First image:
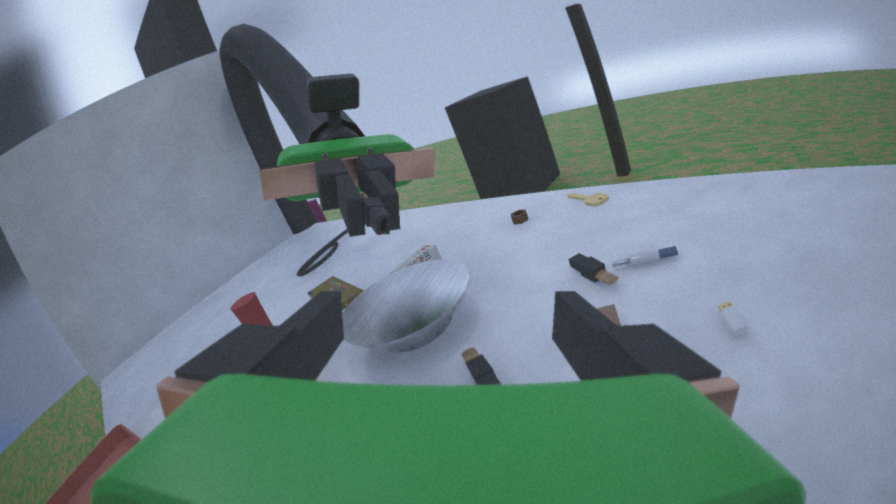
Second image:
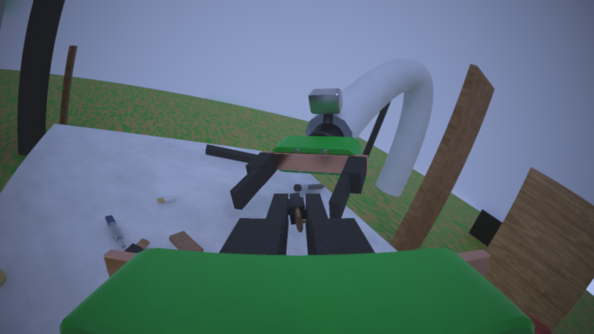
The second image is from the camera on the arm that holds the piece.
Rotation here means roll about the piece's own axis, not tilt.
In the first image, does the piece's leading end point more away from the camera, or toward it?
Toward
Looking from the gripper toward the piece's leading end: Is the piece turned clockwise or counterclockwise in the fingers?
Counterclockwise
